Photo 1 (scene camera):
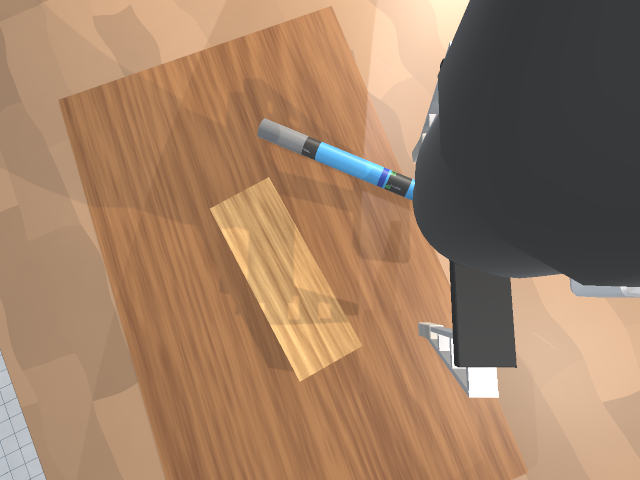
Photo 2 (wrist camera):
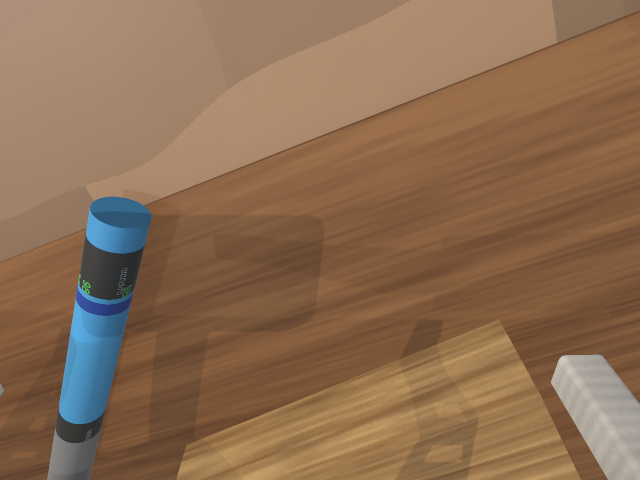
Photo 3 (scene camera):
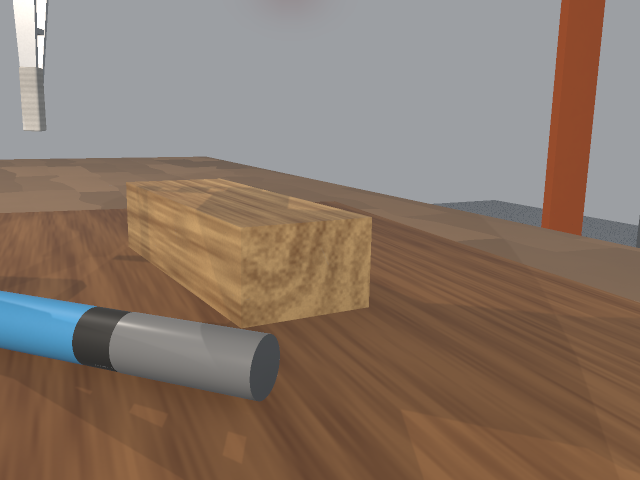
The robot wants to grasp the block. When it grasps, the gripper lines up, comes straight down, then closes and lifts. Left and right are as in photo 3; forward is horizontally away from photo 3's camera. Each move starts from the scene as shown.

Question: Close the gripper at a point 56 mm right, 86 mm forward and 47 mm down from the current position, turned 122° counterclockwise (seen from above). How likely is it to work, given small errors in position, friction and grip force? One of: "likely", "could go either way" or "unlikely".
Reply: could go either way

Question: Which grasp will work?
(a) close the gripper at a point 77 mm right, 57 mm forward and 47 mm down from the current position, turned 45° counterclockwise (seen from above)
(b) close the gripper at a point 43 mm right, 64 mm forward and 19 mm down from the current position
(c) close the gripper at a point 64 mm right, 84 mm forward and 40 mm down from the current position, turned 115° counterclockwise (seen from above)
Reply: (c)

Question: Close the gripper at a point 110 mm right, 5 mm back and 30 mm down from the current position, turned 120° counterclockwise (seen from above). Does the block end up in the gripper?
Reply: Yes.

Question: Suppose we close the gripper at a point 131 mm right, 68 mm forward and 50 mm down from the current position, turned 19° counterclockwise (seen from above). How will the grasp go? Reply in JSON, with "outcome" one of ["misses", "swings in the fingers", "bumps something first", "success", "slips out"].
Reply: {"outcome": "misses"}

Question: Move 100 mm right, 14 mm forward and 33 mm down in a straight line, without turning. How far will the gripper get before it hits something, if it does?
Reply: About 80 mm

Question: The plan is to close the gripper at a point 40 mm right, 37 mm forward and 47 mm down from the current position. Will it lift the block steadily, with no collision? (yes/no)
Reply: no

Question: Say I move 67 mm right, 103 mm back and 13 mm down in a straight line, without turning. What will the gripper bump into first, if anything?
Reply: Nothing

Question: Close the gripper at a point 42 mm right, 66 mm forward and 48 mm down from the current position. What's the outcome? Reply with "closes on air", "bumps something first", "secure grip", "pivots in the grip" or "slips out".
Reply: slips out

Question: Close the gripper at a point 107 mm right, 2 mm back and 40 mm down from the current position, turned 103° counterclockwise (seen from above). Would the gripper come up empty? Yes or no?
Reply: No

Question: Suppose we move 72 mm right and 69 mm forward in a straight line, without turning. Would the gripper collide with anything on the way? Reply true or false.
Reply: false

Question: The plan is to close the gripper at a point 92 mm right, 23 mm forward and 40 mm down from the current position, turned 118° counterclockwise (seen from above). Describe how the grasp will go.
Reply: It's held firmly, and lifts cleanly.

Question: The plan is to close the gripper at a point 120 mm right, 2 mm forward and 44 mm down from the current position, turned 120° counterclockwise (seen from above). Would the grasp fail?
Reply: No.

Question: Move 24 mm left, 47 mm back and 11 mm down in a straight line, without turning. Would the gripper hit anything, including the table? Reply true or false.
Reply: false

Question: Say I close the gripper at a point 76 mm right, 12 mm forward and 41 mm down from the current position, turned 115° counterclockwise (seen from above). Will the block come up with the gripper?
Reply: Yes
